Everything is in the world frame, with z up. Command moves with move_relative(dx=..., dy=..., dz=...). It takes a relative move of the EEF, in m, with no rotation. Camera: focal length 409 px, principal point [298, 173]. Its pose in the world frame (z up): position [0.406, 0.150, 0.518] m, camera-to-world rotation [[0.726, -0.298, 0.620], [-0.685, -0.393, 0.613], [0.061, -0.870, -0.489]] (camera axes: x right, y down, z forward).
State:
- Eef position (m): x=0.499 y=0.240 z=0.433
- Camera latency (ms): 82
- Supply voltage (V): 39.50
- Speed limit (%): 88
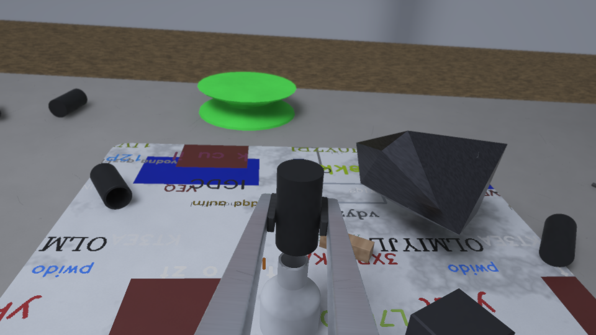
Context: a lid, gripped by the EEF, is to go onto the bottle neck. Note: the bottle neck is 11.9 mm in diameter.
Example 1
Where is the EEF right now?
x=0.499 y=0.240 z=0.433
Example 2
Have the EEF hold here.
move_relative(dx=0.000, dy=0.000, dz=0.000)
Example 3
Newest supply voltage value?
39.50 V
